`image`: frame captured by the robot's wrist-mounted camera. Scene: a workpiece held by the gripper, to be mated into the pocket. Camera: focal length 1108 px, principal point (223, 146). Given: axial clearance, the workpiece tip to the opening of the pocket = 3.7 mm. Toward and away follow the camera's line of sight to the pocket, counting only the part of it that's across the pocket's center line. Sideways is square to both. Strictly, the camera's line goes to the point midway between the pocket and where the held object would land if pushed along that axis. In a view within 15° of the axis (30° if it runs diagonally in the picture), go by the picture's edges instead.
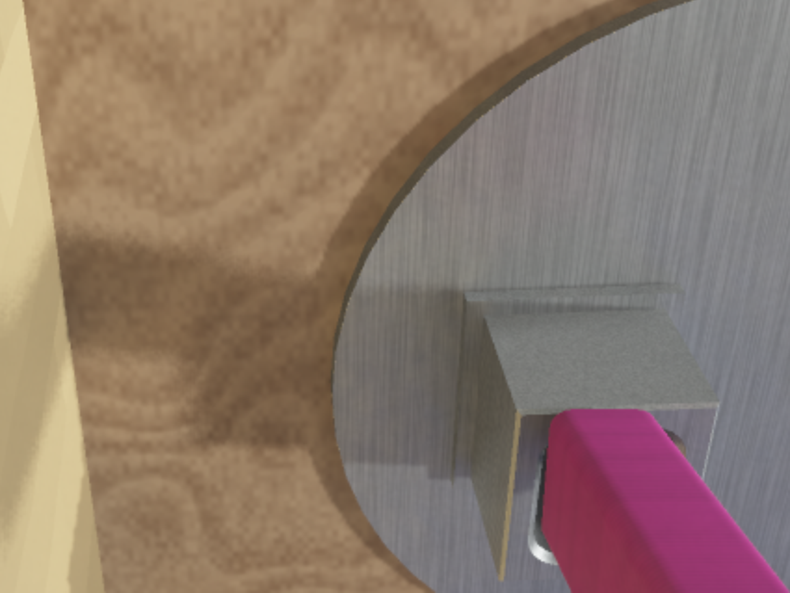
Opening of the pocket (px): (604, 498)
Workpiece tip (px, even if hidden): (596, 475)
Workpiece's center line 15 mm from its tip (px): (654, 570)
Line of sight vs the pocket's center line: 49°
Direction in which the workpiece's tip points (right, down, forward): [0.00, -0.25, 0.97]
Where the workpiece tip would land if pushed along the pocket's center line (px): (585, 448)
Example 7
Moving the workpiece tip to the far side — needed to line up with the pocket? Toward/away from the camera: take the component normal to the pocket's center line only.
Yes
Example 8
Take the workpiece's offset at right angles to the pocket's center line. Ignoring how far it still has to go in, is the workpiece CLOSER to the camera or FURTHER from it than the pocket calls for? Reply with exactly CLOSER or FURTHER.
CLOSER
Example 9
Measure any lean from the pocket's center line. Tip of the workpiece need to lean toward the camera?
Yes
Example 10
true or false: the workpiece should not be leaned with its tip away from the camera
true
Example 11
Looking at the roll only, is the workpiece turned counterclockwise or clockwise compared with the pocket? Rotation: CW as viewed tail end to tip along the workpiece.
Clockwise
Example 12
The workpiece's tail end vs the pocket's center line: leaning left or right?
Right
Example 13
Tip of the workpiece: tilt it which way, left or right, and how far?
6° to the right
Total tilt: 14°
